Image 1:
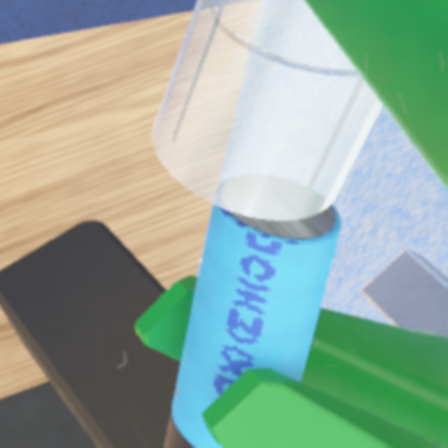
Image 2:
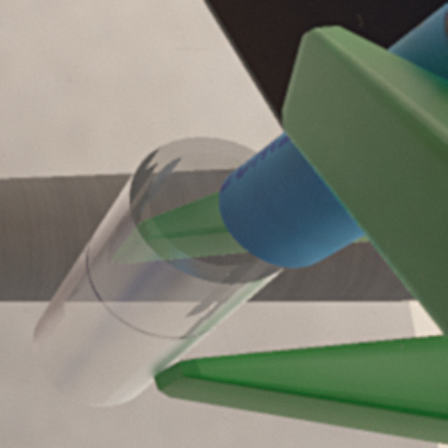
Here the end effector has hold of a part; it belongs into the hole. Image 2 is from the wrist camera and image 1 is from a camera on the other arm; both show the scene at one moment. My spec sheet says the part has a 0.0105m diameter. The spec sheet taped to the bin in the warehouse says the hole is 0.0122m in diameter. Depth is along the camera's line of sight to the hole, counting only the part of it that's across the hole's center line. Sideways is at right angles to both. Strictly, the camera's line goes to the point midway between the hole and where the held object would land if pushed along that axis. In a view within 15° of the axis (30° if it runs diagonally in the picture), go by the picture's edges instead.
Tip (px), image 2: (274, 216)
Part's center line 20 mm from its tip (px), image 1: (242, 356)
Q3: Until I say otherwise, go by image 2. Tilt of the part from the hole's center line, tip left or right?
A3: Left
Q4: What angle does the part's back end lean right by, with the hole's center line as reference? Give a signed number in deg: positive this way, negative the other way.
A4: 7
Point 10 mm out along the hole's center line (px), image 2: (253, 164)
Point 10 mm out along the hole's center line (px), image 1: (213, 225)
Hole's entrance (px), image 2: (215, 207)
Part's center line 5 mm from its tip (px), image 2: (306, 194)
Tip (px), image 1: (277, 204)
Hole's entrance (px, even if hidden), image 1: (242, 156)
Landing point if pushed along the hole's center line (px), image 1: (291, 173)
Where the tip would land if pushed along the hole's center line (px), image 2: (256, 233)
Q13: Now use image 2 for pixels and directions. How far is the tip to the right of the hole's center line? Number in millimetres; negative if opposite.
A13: 4
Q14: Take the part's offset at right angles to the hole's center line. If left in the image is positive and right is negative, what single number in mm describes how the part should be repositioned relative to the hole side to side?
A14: +4 mm
